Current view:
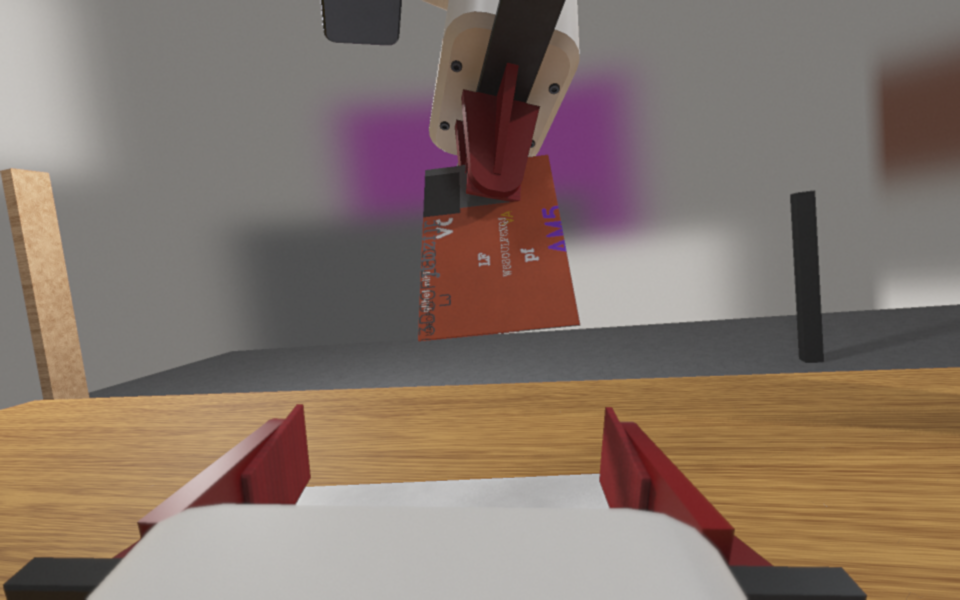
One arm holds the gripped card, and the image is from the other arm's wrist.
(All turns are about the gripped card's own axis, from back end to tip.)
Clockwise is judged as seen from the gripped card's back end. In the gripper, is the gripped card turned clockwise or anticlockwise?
Clockwise
